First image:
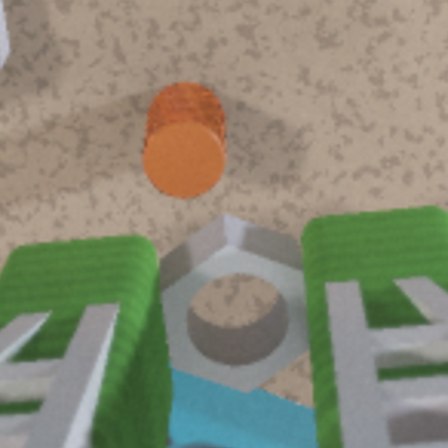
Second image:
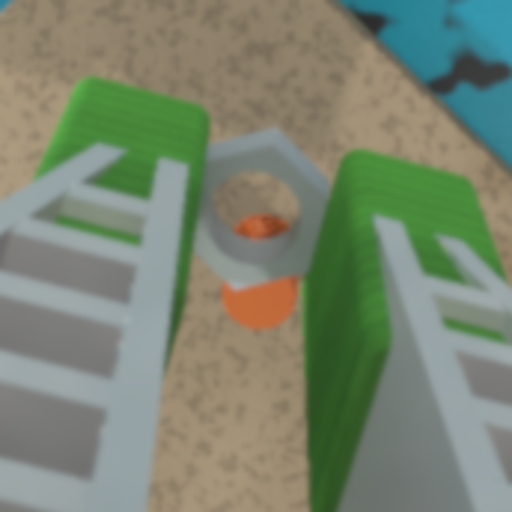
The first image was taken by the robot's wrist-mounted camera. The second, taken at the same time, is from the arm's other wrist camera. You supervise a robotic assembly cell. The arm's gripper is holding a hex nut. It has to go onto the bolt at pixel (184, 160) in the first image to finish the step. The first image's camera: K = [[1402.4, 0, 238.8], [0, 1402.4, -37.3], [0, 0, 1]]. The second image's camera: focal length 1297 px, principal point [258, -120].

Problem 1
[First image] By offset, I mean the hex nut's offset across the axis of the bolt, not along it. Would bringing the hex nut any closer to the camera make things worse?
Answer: No
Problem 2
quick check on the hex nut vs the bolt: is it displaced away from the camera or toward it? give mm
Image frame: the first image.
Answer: away from the camera, 8 mm
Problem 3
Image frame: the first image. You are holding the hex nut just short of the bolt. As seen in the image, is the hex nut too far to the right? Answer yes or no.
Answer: Yes
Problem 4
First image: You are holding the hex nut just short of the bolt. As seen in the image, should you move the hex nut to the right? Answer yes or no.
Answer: No
